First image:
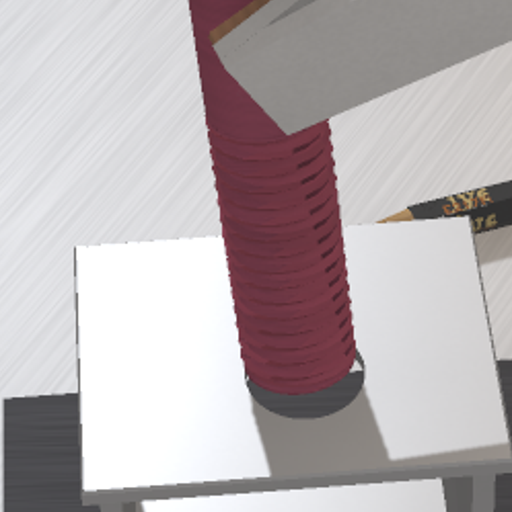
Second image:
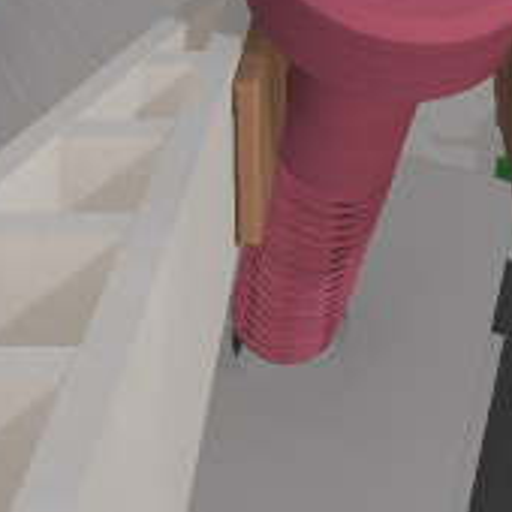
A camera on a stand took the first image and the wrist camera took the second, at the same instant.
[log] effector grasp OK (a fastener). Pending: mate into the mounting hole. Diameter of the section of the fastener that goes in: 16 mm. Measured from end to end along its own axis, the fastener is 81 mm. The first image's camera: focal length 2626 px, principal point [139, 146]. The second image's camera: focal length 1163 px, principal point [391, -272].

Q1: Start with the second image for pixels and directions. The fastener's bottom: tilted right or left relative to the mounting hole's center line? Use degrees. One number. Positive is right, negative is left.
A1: -11
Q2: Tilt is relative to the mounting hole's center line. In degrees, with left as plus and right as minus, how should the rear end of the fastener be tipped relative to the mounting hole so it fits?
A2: +11°
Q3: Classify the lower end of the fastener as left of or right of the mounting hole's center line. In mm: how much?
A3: left, 0.3 mm
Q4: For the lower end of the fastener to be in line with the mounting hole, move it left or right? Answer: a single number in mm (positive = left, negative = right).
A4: -0.3
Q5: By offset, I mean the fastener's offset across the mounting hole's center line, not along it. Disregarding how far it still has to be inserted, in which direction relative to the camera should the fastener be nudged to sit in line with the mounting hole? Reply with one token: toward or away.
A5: toward
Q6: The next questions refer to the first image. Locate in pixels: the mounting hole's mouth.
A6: [304, 372]
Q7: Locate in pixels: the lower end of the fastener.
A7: [299, 361]
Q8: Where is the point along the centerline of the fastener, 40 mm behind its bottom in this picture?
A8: [267, 118]
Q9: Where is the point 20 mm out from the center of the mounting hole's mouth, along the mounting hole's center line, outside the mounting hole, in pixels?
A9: [300, 274]
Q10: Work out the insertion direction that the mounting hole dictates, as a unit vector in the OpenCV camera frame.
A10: [0.07, 0.71, 0.70]
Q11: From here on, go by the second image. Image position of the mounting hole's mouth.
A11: [289, 326]
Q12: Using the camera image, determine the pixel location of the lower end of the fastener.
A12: [285, 309]
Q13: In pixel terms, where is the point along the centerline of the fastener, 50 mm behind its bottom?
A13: [349, 96]
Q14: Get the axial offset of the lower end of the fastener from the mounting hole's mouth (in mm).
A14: 3.2 mm
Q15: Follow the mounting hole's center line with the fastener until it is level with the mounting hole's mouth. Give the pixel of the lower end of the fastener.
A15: [286, 320]
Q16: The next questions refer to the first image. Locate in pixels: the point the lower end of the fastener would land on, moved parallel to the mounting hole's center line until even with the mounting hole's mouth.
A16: [300, 376]
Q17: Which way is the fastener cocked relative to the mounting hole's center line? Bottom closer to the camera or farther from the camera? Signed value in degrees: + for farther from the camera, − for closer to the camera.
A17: -11
